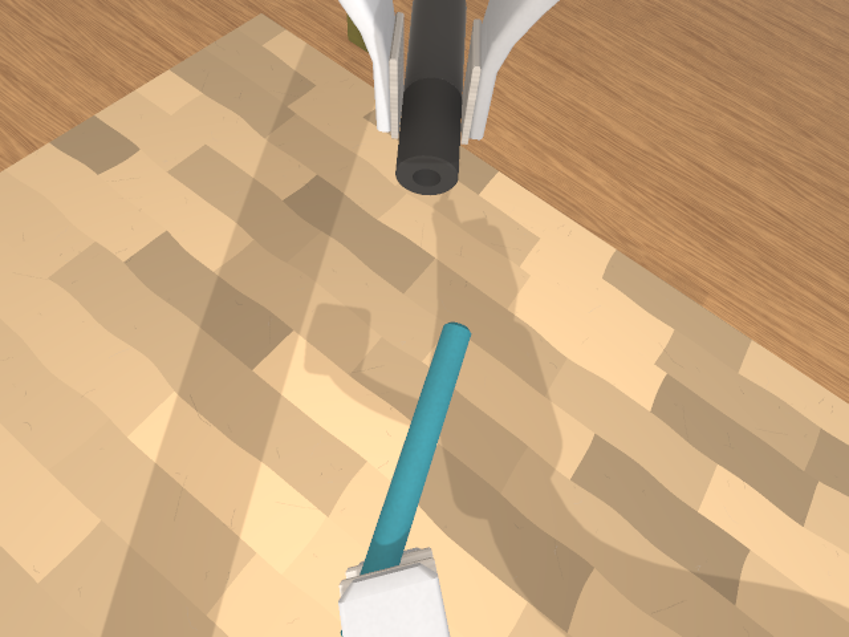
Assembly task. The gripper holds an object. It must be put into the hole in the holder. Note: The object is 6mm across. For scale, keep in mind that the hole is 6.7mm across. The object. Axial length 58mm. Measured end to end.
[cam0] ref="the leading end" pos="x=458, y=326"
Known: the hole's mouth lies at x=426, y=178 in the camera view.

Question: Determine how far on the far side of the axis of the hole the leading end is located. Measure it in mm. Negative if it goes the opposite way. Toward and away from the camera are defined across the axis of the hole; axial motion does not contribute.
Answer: -0.2
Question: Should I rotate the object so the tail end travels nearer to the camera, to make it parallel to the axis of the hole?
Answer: No
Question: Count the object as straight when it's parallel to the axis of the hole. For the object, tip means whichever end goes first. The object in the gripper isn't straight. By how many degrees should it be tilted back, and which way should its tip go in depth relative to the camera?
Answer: 2°, tip toward the camera
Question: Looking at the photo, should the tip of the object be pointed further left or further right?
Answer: It should be pointed further left.
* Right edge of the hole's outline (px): x=440, y=178
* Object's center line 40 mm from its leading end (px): x=393, y=528
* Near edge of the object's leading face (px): x=459, y=323
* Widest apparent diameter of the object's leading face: 21 px
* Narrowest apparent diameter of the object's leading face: 7 px
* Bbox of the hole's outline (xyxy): [412, 169, 440, 186]
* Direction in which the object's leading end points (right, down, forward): [0.32, -0.90, 0.31]
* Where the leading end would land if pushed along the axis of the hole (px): x=464, y=179
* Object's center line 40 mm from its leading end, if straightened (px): x=449, y=539
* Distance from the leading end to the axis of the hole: 8.9 mm
